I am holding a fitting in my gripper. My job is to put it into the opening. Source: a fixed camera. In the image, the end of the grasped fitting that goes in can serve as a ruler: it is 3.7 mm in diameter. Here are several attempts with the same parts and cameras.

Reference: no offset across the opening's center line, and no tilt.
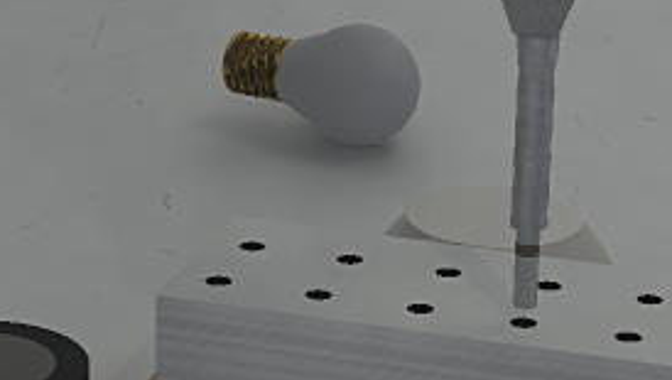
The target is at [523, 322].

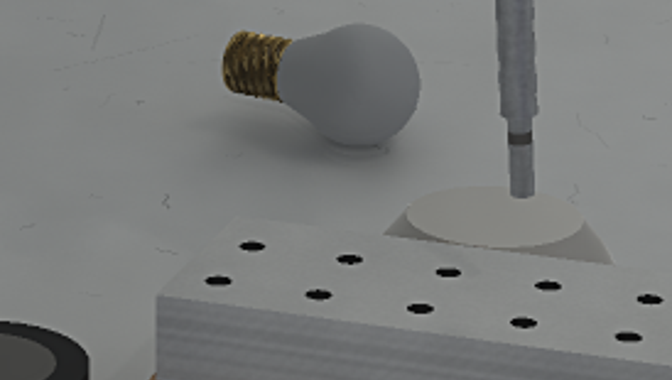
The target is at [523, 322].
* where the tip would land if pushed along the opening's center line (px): [516, 322]
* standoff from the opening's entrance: 20.9 mm

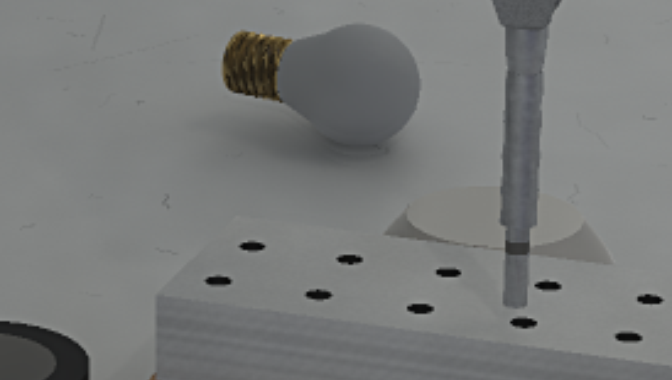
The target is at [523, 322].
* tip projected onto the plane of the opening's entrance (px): [514, 322]
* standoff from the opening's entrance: 2.9 mm

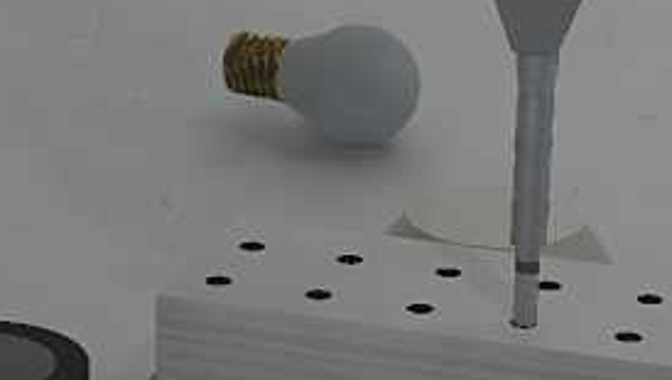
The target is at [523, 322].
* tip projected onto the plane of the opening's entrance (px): [524, 322]
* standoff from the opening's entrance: 0.2 mm

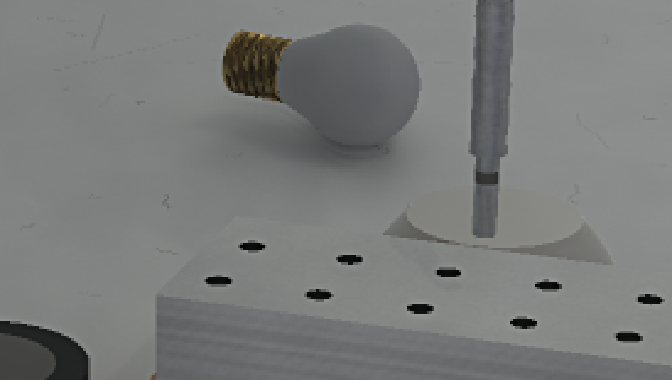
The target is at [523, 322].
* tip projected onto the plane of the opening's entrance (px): [480, 319]
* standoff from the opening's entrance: 14.0 mm

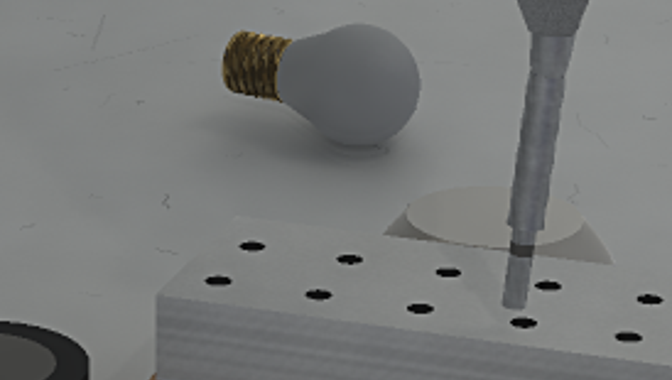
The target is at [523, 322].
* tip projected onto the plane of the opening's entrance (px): [512, 327]
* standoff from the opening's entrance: 3.5 mm

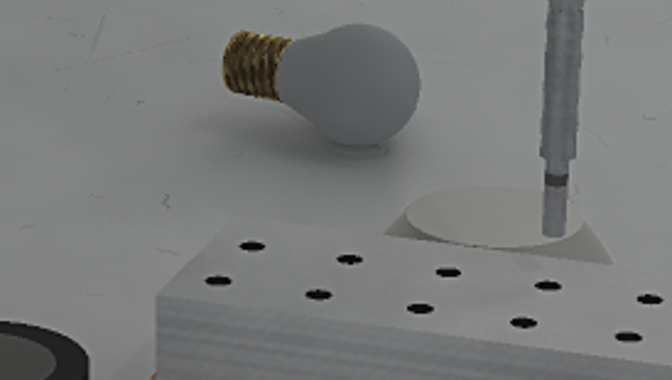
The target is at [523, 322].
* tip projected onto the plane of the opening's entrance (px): [550, 288]
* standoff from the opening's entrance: 9.1 mm

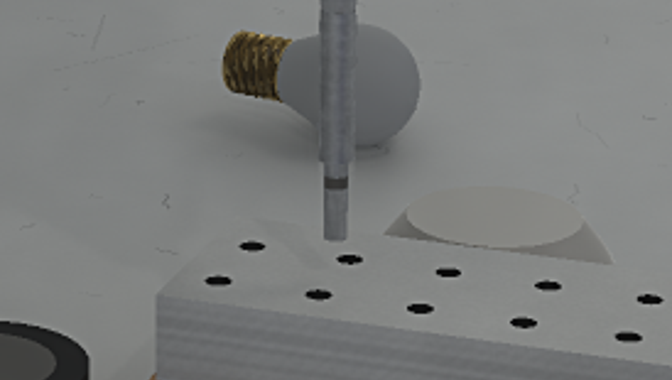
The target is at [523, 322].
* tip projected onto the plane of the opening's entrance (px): [334, 283]
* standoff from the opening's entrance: 7.6 mm
